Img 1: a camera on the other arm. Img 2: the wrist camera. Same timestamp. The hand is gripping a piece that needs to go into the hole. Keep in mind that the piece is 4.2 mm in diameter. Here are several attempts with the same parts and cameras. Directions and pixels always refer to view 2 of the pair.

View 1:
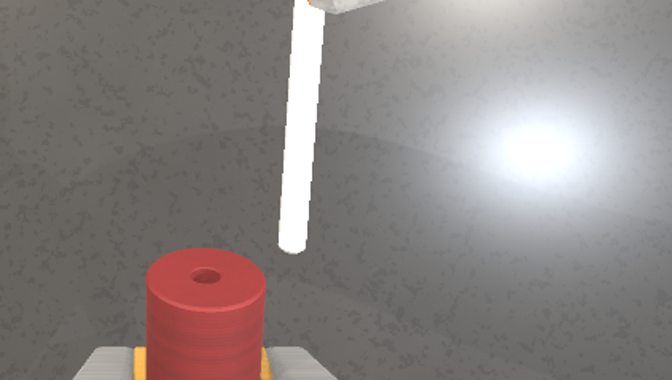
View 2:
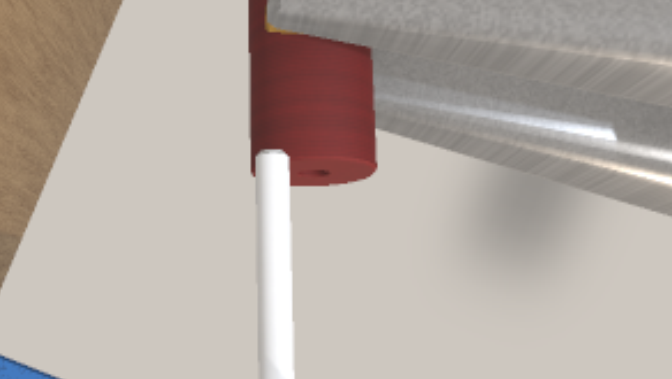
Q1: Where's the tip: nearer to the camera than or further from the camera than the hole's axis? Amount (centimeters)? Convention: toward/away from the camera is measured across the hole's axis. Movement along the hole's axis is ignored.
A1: Nearer, 1.5 cm
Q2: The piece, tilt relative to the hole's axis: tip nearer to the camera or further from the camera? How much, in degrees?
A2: 0.0°
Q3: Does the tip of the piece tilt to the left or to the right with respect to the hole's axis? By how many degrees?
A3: 0.0°
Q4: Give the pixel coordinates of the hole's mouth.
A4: (313, 173)
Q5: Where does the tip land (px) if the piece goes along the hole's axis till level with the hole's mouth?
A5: (272, 148)

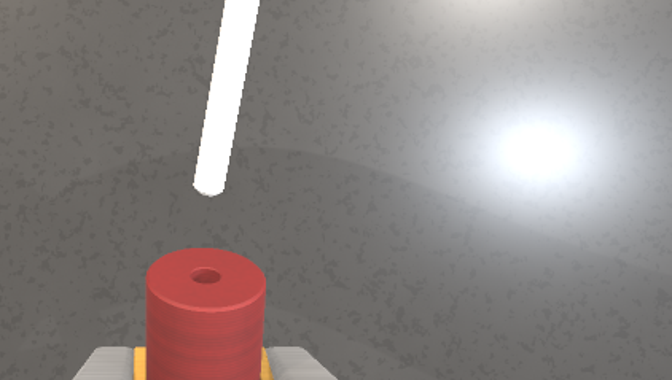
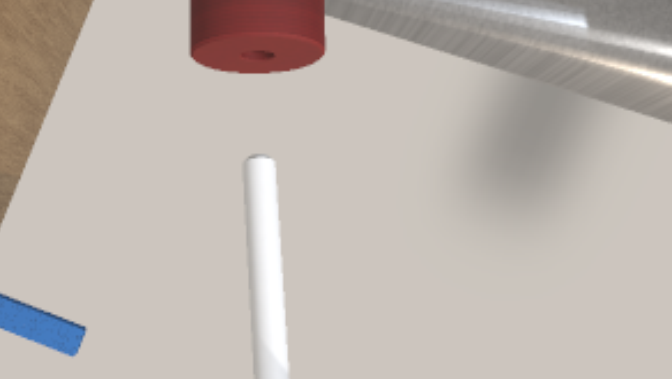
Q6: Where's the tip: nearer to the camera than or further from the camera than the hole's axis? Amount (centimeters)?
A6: 0.0 cm
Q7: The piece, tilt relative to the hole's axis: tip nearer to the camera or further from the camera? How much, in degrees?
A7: Further, 7.6°
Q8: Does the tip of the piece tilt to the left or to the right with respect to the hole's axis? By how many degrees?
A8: Left, 2.6°
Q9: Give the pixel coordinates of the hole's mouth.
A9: (257, 56)
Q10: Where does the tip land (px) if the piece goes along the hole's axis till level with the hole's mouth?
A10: (257, 56)

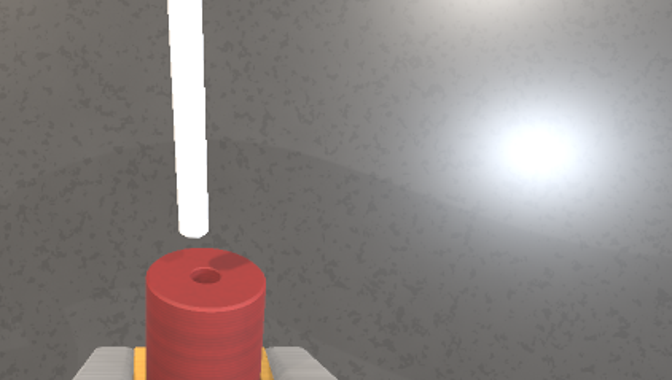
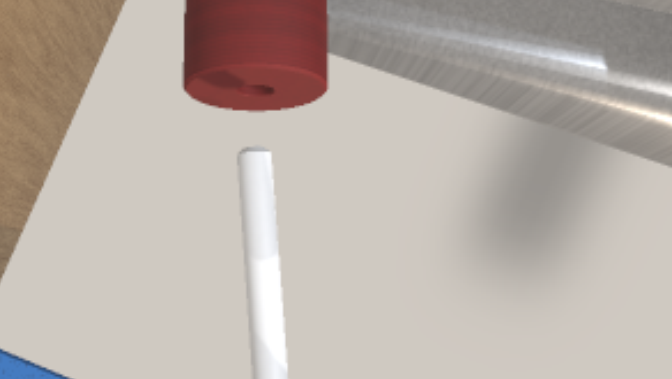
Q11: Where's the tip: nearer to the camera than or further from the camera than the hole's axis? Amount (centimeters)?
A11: Further, 0.2 cm
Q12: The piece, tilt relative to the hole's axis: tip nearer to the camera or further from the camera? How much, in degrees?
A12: Nearer, 3.7°
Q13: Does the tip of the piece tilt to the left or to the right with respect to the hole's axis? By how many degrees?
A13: Left, 4.4°
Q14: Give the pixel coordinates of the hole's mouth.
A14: (255, 91)
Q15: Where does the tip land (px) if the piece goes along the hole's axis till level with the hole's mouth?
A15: (253, 95)

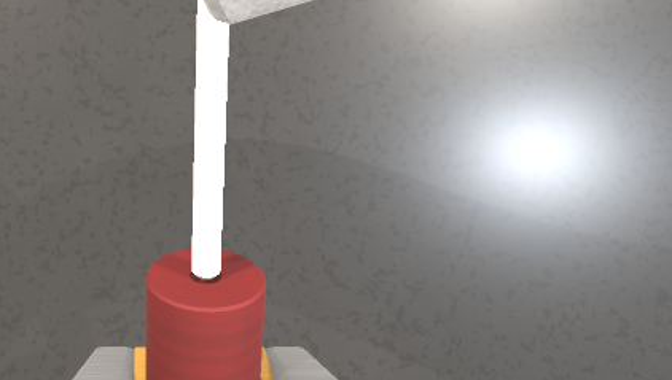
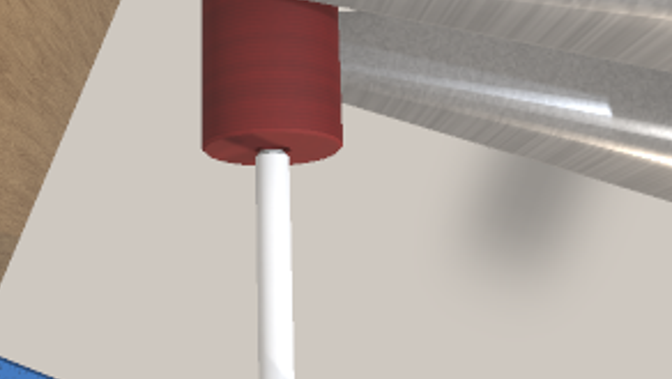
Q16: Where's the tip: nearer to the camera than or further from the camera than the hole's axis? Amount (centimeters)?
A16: 0.0 cm
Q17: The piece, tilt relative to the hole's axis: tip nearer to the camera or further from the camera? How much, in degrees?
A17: 0.0°
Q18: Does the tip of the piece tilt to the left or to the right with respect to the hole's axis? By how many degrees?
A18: 0.0°
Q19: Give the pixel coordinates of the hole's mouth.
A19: (272, 150)
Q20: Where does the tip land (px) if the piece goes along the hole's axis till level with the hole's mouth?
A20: (272, 150)

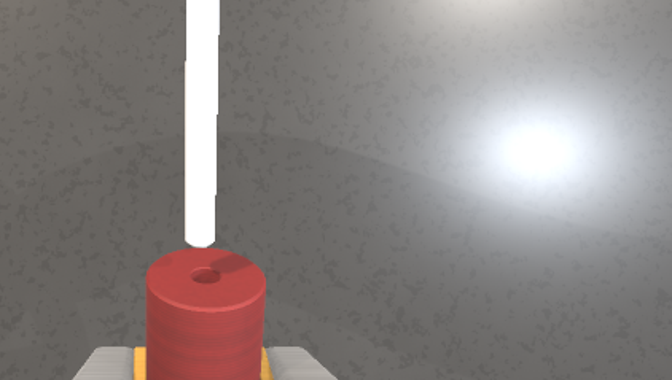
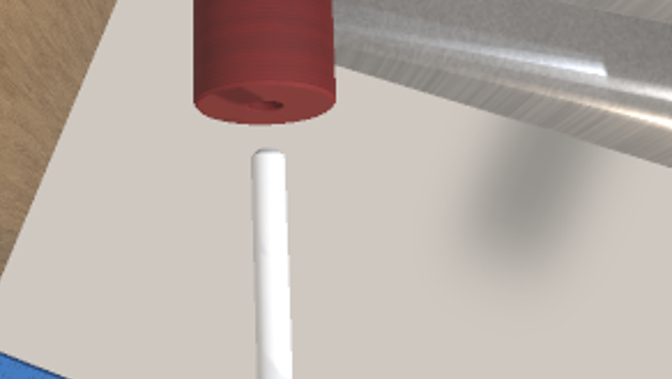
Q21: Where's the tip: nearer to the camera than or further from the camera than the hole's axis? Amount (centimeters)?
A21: Further, 0.1 cm
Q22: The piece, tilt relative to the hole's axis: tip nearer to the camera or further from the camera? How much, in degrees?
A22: Nearer, 0.8°
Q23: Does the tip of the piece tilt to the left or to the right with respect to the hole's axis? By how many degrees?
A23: Left, 0.6°
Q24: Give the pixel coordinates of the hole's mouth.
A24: (264, 106)
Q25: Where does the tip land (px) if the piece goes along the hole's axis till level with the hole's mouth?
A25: (266, 108)

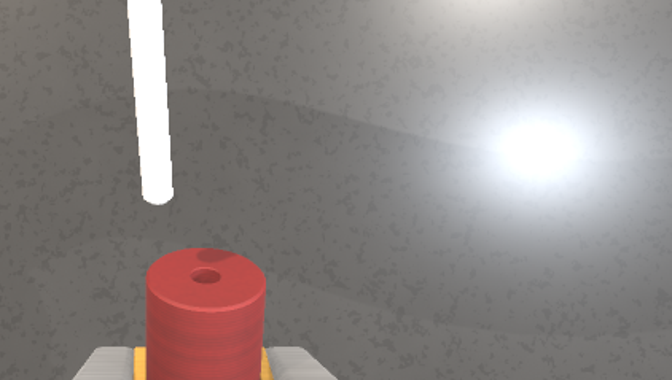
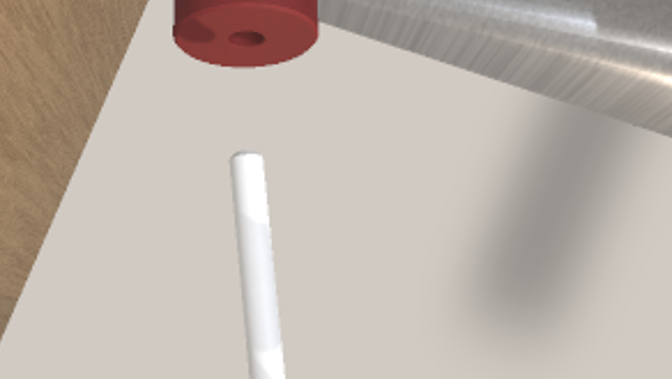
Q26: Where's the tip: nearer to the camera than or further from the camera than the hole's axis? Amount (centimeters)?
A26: Further, 0.7 cm
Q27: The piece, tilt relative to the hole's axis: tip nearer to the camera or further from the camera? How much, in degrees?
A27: Nearer, 4.1°
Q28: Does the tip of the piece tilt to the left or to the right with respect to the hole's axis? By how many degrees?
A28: Left, 4.5°
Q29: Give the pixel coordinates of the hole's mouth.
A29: (245, 39)
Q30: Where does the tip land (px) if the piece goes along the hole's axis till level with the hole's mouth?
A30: (244, 63)
